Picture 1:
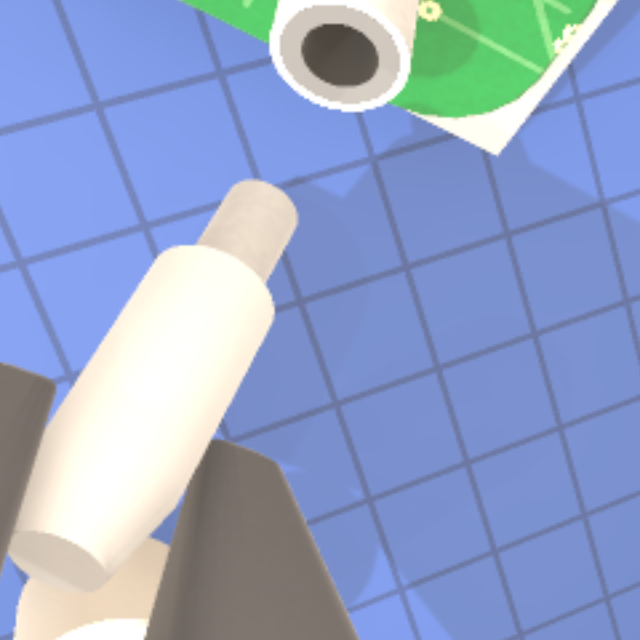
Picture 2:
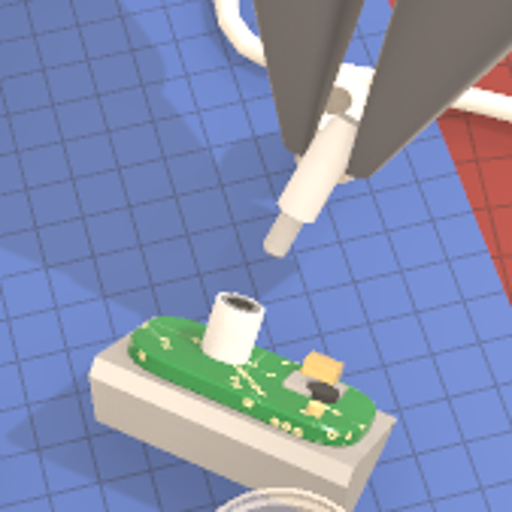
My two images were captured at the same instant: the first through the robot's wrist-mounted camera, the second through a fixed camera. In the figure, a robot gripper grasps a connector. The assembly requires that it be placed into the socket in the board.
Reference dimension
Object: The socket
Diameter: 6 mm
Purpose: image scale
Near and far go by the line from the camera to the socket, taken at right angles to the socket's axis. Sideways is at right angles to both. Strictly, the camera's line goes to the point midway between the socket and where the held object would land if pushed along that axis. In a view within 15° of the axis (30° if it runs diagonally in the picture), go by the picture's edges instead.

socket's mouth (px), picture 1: (340, 55)
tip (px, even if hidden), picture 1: (266, 203)
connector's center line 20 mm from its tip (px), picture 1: (162, 382)
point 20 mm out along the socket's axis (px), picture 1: (304, 237)
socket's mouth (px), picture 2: (240, 303)
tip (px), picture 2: (272, 252)
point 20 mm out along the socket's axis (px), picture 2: (267, 219)
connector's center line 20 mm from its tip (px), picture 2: (315, 177)
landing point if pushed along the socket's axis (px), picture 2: (257, 298)
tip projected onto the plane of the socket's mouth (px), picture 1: (287, 109)

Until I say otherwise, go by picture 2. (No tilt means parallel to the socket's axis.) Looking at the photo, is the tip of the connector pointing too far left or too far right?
It's pointing too far left.

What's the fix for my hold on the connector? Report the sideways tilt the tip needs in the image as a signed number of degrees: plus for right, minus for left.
11°

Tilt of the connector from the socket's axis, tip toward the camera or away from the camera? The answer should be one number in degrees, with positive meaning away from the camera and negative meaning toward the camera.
+4

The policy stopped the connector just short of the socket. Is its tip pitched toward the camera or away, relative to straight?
Its tip is pitched away from the camera.

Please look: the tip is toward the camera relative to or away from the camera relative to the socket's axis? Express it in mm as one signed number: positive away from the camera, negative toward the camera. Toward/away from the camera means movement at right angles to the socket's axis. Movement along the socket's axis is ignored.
+6.8

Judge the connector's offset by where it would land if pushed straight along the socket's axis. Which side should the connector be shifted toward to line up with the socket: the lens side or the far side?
the lens side
